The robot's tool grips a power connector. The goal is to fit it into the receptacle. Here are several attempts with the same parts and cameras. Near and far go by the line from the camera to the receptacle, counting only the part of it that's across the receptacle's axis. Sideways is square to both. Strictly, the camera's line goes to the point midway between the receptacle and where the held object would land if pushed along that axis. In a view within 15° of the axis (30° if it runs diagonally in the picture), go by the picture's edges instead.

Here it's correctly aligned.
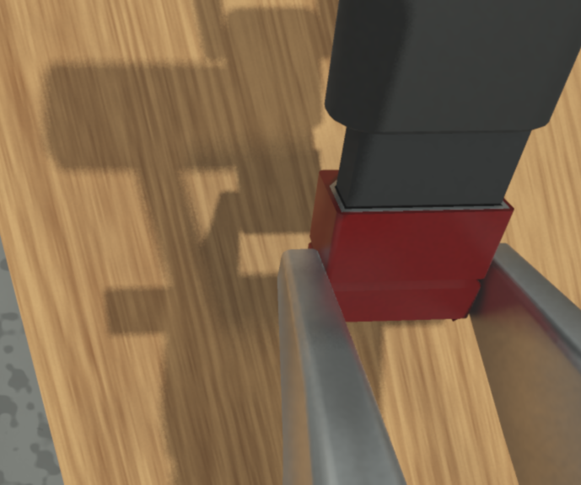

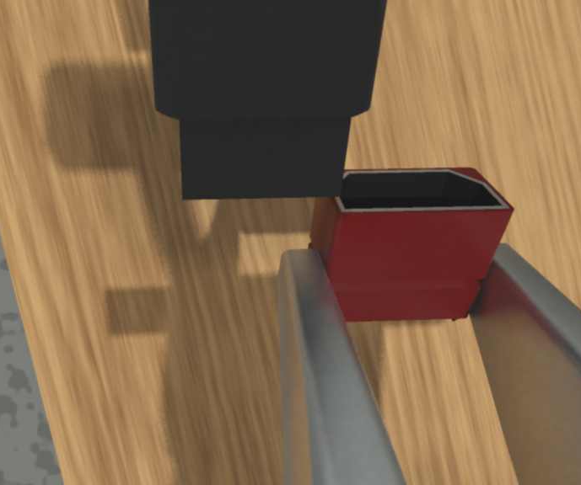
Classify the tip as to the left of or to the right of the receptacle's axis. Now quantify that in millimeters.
Left, 23 mm
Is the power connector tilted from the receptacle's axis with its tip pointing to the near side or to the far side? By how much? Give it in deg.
Near side, 6°
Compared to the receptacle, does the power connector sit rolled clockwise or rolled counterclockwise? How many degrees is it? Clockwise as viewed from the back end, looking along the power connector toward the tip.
0°
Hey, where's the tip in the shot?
[257, 184]
